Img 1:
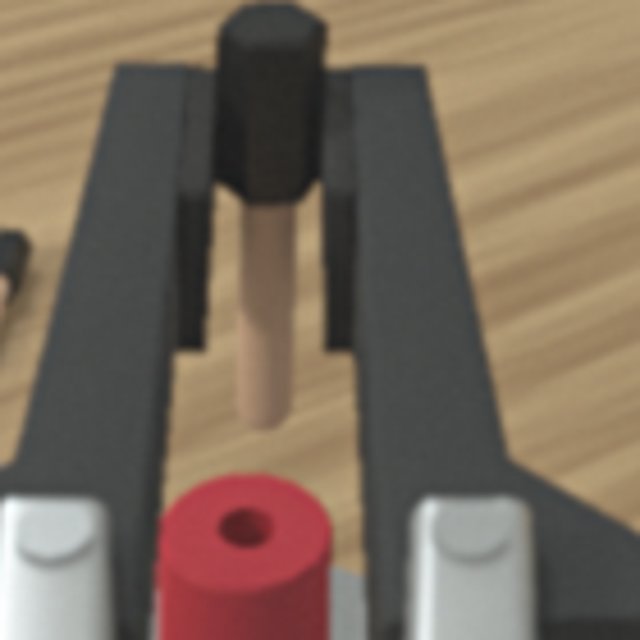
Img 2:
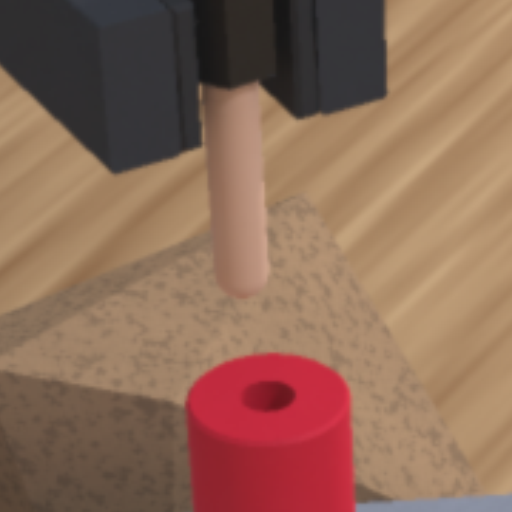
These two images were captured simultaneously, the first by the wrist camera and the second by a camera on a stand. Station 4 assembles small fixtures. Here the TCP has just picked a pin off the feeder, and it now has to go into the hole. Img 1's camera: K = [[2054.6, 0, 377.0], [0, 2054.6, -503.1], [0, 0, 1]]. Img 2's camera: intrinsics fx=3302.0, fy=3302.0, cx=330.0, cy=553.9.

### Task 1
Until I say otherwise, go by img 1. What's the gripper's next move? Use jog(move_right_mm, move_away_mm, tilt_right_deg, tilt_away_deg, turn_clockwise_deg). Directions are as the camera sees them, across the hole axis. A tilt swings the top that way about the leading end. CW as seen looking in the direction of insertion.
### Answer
jog(-1.5, 1.1, 0, 0, 0)
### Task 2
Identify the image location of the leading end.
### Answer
(264, 425)
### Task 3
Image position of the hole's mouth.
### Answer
(246, 527)
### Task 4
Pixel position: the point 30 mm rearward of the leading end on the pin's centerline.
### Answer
(270, 116)
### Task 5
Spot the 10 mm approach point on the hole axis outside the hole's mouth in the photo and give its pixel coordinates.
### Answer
(248, 430)
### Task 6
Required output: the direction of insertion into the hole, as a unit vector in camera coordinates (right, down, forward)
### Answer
[-0.03, 0.98, 0.21]
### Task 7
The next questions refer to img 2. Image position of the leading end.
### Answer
(242, 294)
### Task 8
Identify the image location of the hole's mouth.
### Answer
(267, 396)
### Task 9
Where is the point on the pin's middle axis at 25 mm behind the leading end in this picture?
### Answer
(228, 54)
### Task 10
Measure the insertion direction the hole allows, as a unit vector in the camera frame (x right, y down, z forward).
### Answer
[0.04, 0.80, 0.59]
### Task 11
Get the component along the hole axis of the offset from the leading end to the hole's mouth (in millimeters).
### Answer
11.3 mm
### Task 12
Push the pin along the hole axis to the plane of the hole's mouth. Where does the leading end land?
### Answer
(248, 394)
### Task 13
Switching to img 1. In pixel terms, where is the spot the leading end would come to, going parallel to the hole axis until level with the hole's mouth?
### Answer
(262, 536)
